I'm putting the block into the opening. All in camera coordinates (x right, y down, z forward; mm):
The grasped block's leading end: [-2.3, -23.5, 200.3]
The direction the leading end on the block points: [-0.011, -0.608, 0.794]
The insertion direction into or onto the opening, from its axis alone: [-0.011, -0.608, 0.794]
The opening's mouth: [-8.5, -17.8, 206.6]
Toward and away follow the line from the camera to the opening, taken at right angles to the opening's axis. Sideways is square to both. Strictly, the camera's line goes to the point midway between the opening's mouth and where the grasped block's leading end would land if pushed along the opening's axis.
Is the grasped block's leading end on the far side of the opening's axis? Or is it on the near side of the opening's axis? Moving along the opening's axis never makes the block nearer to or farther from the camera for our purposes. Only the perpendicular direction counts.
Near side
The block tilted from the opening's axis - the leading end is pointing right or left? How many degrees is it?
0°
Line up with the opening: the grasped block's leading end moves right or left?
Left
